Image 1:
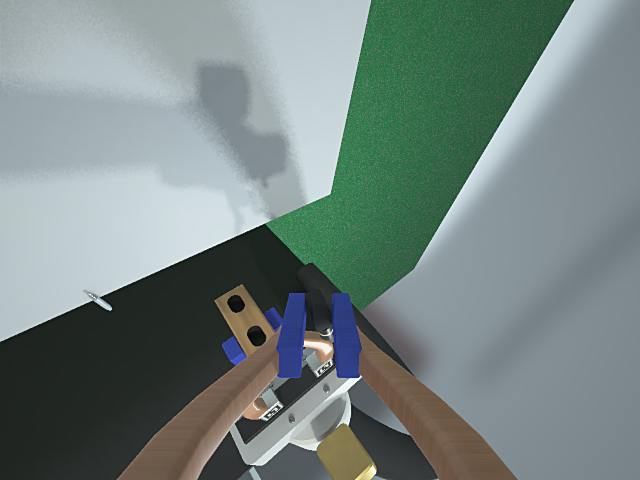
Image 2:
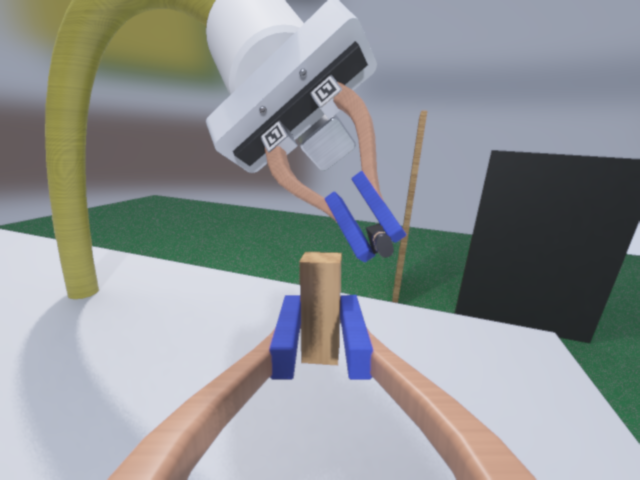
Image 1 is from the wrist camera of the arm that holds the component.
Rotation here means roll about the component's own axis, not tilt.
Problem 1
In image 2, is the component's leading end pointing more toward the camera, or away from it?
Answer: Toward
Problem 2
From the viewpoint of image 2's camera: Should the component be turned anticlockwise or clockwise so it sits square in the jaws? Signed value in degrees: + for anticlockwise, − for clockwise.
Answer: 20
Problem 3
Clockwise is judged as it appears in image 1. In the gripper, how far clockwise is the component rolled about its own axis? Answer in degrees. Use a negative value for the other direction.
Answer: -20
